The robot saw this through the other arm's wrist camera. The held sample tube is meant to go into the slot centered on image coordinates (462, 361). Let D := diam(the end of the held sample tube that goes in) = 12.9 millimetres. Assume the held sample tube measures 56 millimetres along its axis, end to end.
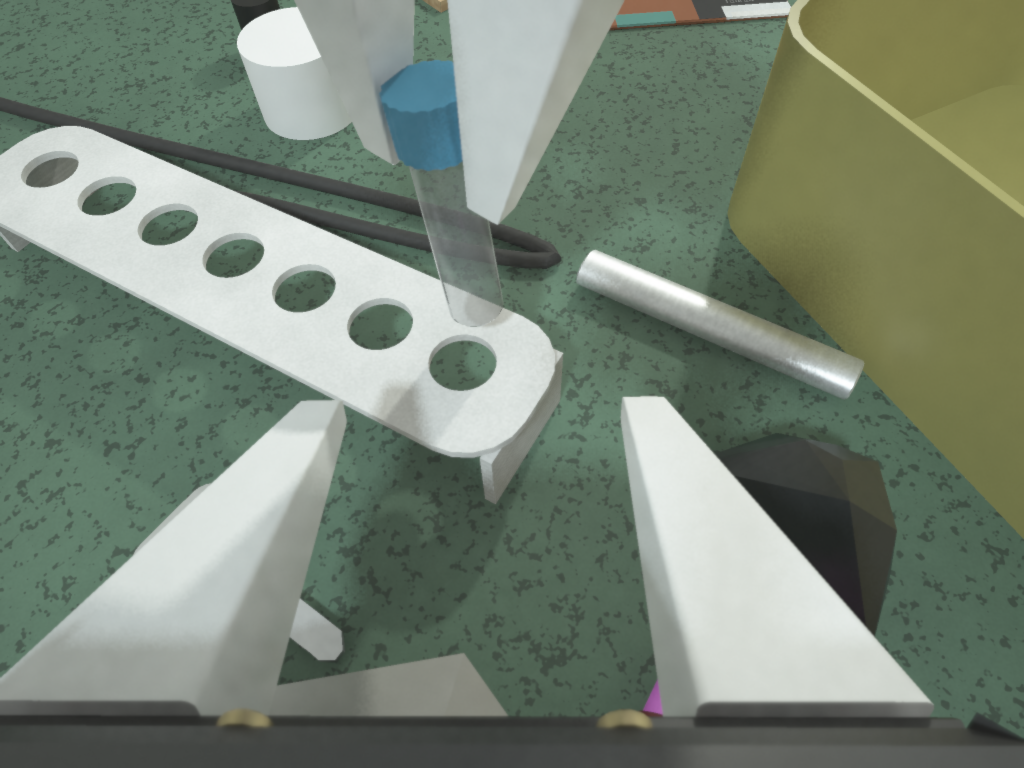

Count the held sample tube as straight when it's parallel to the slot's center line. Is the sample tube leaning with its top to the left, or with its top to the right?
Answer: Top to the left
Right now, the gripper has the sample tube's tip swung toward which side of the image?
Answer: Right
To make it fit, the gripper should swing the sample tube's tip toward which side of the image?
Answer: Left
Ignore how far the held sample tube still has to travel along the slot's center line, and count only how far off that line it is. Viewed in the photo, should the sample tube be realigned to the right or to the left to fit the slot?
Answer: Left
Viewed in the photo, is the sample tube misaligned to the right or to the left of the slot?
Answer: Right
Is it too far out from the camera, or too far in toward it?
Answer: Too far out from the camera, 8 mm.
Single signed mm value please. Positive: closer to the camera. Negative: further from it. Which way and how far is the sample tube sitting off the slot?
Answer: -8
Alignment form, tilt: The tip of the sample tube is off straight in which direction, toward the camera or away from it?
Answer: The tip is off straight by 4° toward the camera.
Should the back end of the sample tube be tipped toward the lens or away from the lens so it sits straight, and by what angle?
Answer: Toward the lens, 4°
